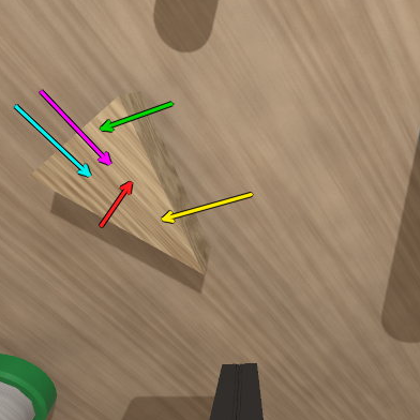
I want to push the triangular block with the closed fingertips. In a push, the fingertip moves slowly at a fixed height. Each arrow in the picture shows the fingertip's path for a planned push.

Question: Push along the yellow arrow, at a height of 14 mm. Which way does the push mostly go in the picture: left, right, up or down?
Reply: left

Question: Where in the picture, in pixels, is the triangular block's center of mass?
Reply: [131, 180]

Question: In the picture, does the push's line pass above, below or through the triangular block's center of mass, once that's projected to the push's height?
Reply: Below it

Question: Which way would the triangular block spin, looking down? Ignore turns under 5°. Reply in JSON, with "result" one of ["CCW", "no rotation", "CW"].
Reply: {"result": "CW"}
